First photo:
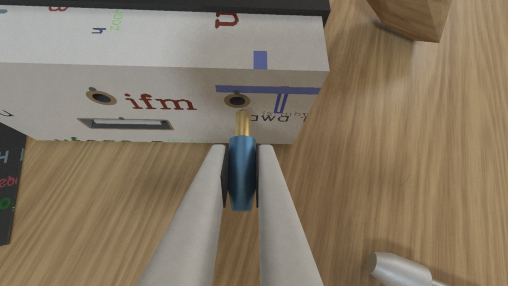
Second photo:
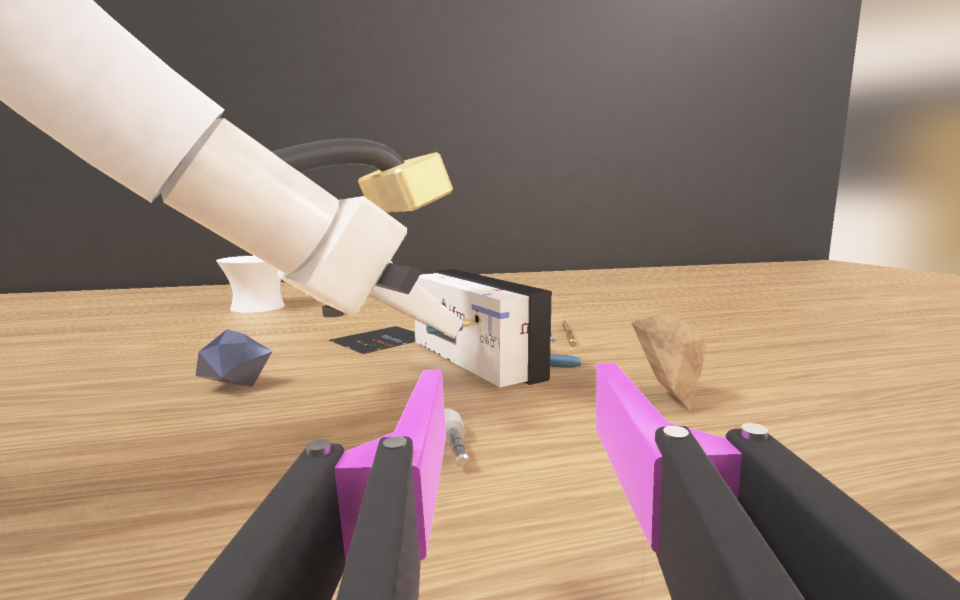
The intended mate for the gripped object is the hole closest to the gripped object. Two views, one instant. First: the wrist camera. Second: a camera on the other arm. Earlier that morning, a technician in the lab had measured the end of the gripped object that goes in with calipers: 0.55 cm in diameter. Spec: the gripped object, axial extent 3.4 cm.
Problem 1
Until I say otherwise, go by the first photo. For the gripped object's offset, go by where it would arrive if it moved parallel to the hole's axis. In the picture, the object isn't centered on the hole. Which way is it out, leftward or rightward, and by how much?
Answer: Rightward, 2.3 mm
